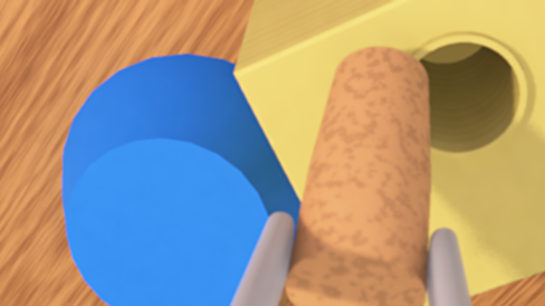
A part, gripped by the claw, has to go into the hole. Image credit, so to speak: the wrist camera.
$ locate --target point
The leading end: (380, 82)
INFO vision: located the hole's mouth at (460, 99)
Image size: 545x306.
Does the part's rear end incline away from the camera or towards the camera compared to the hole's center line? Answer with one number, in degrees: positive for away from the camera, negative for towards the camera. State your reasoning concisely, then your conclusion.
If it were straight, the part would be seen about 22° from end-on
It's seen about 44° from end-on
Its rear end leans 44 - 22 = 22° away from the camera, so its leading end points towards the camera
Answer: 22

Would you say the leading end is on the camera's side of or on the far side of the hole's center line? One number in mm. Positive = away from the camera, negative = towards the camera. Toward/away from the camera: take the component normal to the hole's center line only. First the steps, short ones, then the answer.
Leading end at (380, 82), hole at (460, 99)
Gap along the axis ≈ 3.3 mm
Pushed straight in, it lands at (380, 75)
Its miss has a component of 33.6 px towards the camera
Scale that way ≈ 5.36 px/mm
Offset = 33.6 / 5.36 = 6.3 mm
Answer: -6.3
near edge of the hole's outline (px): (455, 42)
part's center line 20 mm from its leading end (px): (370, 169)
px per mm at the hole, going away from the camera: 5.3
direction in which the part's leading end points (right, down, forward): [0.14, -0.83, 0.54]
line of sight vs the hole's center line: 23°
